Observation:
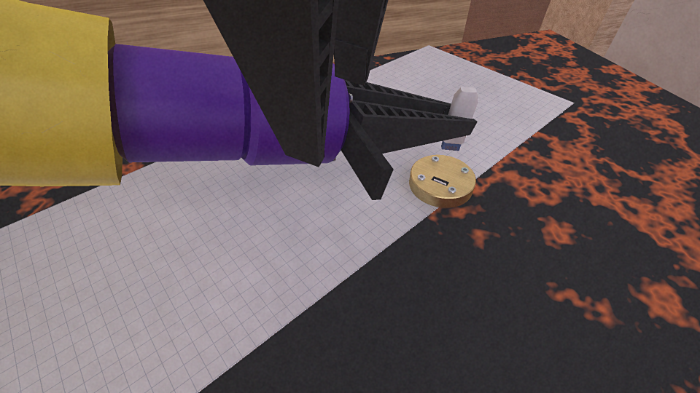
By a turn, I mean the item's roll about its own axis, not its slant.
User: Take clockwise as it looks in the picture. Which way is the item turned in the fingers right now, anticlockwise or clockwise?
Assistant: Clockwise
